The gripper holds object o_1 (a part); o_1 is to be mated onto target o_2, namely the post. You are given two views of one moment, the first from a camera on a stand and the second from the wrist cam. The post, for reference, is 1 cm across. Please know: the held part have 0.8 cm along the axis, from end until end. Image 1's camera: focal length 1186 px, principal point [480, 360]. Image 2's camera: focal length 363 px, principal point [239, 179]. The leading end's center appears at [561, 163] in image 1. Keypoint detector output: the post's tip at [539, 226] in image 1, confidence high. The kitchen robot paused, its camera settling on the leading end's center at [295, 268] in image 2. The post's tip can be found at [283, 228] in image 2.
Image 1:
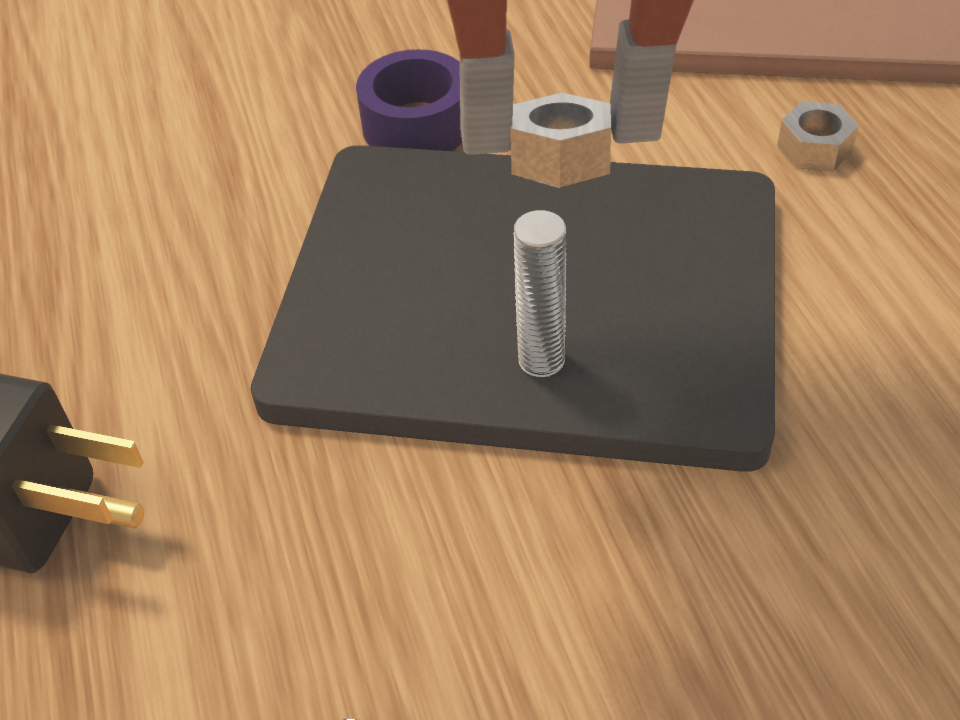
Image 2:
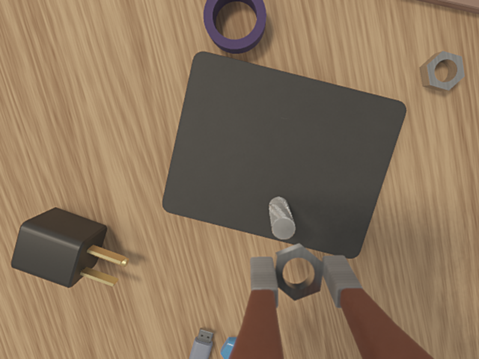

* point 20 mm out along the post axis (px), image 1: [538, 141]
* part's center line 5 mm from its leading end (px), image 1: [561, 135]
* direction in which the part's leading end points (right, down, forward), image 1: [0.04, 0.81, 0.58]
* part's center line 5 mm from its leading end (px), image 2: [297, 271]
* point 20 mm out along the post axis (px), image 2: [287, 245]
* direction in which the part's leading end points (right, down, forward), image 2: [0.02, 0.06, 1.00]
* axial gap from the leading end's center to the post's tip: 21 mm
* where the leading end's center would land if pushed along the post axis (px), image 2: [290, 247]
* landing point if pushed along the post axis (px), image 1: [560, 255]
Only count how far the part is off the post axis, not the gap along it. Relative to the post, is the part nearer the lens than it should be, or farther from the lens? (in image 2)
Farther
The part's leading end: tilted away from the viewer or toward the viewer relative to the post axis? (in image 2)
away
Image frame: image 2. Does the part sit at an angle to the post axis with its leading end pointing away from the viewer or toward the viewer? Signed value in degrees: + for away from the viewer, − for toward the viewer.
13
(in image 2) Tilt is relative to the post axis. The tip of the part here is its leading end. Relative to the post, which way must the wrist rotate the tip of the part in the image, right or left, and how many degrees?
Right, 5 degrees
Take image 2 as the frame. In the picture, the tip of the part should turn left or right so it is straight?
right
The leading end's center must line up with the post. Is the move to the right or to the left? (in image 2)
left
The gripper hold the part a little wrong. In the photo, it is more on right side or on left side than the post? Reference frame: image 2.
Right side
